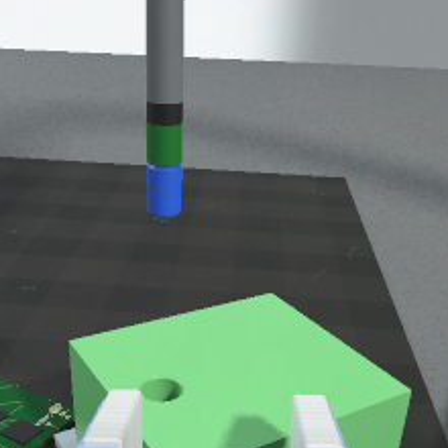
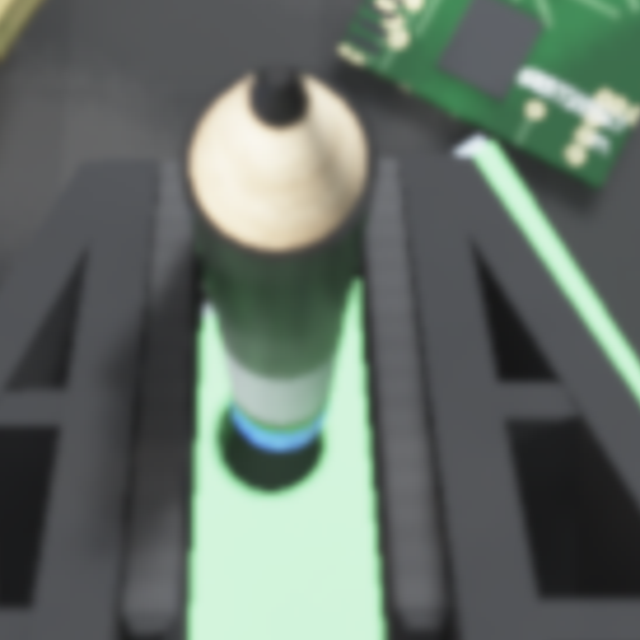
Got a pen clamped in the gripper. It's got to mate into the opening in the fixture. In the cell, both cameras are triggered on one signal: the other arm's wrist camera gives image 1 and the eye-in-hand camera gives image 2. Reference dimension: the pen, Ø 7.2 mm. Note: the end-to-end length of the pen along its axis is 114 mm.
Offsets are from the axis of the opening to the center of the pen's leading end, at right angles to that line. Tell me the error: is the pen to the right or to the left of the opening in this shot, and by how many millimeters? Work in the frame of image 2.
To the right, 1.0 millimeters
